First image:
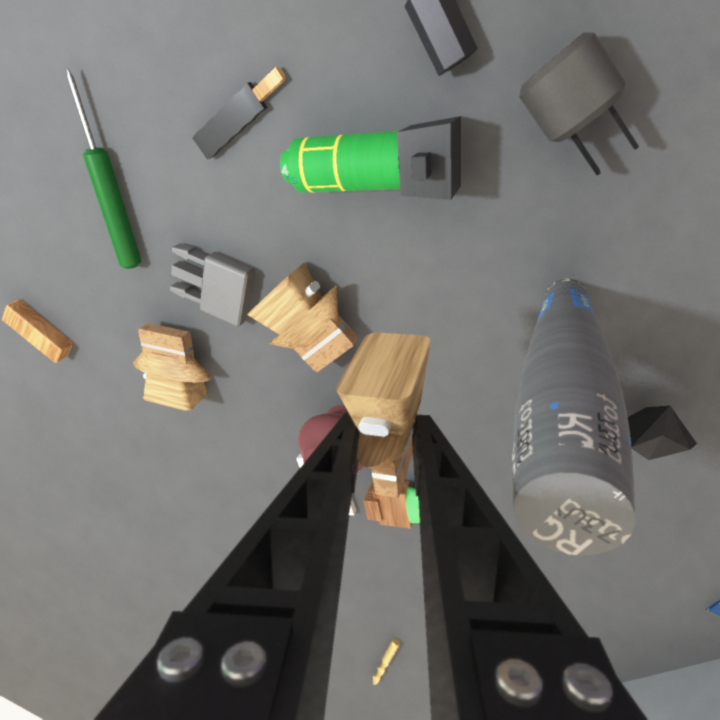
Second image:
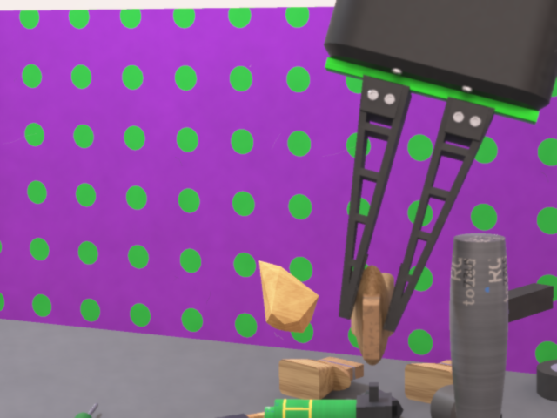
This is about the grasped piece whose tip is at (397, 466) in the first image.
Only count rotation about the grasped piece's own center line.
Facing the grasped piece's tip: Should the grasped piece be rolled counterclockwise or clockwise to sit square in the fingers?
Clockwise
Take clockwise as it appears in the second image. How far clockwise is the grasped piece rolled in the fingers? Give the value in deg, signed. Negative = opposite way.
-14.3
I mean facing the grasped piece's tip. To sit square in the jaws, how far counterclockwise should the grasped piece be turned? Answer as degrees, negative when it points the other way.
-14.3
